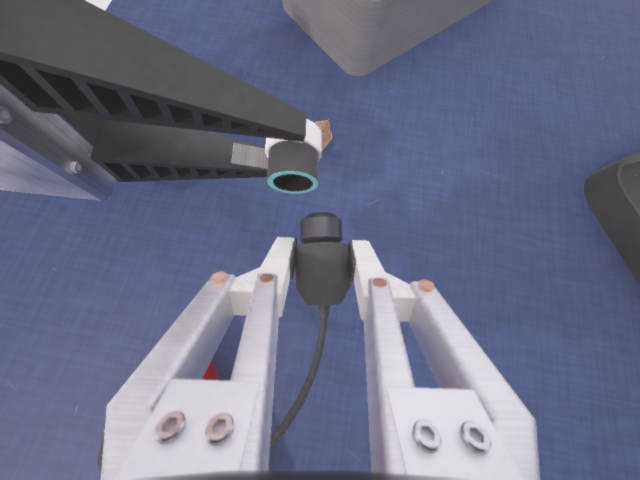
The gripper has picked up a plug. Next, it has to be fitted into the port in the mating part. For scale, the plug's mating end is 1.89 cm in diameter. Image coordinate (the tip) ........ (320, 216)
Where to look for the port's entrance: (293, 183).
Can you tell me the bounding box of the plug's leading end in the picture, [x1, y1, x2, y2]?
[306, 211, 335, 219]
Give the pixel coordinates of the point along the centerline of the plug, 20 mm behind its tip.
(322, 259)
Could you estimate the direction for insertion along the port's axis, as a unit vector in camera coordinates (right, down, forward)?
[0.00, -0.98, 0.21]
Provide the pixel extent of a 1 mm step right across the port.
2.1
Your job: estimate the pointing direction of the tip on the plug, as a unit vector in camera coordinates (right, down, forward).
[-0.03, -0.98, 0.17]
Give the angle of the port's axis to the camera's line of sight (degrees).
65
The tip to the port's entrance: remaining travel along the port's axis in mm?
17 mm
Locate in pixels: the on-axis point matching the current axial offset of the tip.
(292, 218)
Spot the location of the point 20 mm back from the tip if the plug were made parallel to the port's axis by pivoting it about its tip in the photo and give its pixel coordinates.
(320, 259)
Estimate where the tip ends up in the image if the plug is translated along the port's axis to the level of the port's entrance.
(320, 180)
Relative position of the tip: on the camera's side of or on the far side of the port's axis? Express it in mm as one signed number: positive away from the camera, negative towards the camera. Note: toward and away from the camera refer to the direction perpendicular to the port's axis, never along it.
-4
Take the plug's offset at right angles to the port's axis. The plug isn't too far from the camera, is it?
No, it isn't.
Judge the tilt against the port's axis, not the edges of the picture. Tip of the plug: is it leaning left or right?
Left.
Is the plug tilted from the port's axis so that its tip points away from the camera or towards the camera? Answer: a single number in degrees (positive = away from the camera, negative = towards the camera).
-2
